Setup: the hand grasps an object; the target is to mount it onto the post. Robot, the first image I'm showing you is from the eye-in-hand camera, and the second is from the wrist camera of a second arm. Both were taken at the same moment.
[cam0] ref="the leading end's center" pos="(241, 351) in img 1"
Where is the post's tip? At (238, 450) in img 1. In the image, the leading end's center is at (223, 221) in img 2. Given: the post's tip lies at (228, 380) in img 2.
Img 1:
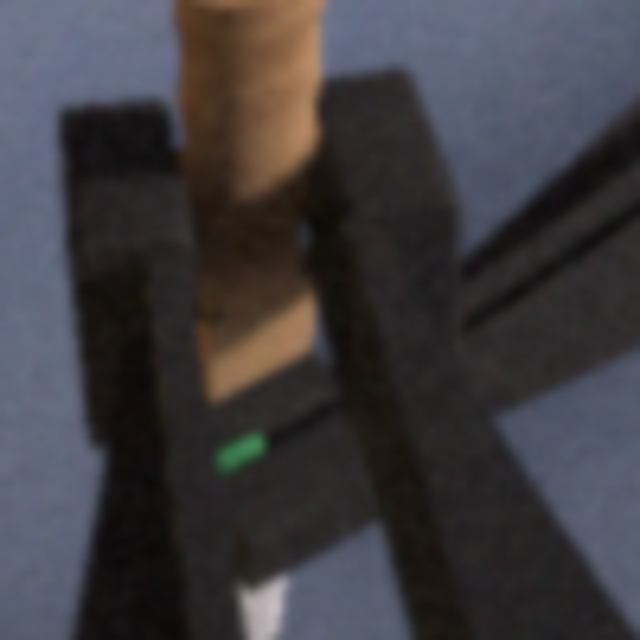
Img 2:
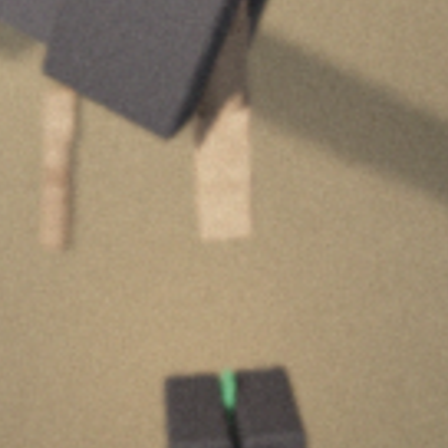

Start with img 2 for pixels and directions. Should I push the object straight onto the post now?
Yes. It's lined up and straight, so guide it straight on.
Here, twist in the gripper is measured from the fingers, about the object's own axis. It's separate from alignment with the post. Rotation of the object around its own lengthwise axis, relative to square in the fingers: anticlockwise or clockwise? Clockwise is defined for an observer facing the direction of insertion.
Anticlockwise
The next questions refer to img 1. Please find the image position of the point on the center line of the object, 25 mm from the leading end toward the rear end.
(245, 232)
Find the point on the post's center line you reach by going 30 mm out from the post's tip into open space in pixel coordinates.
(241, 338)
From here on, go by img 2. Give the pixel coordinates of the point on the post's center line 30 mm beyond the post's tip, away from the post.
(224, 204)
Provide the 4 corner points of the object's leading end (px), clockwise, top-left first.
(196, 205), (242, 202), (252, 237), (202, 242)
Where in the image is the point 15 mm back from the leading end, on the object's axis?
(220, 120)
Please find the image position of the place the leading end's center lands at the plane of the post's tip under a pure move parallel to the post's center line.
(227, 379)
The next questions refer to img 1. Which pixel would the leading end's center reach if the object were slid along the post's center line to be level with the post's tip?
(238, 452)
